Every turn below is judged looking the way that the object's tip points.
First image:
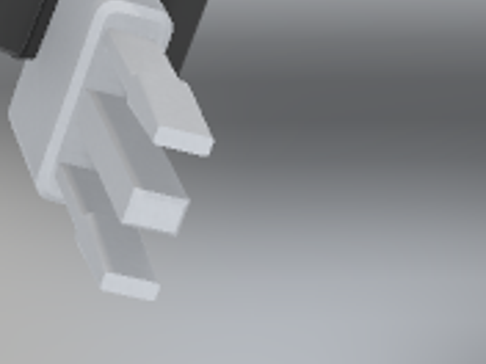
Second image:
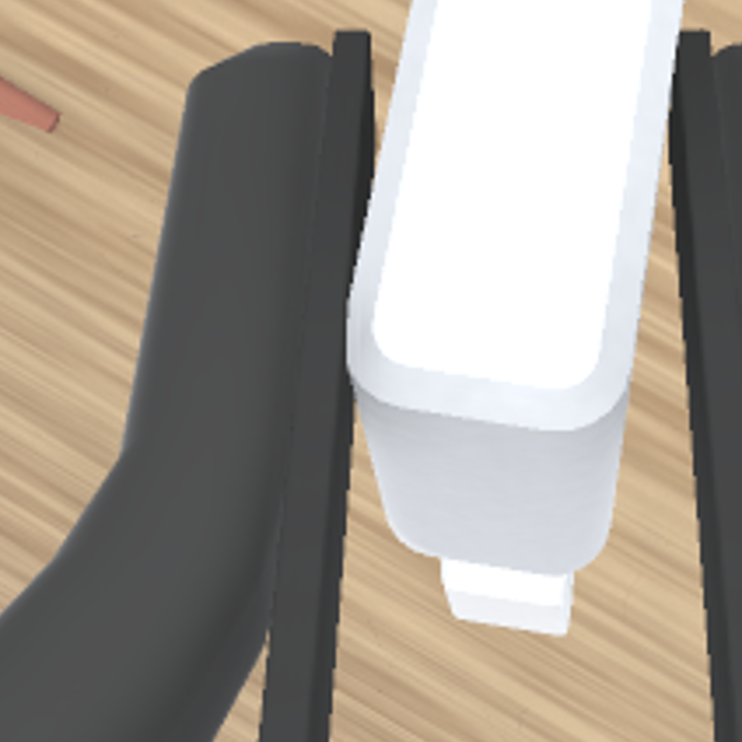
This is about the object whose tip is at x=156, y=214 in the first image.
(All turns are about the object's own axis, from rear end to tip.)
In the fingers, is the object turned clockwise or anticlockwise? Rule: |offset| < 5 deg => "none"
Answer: Clockwise
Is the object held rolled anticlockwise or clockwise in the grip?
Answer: Clockwise
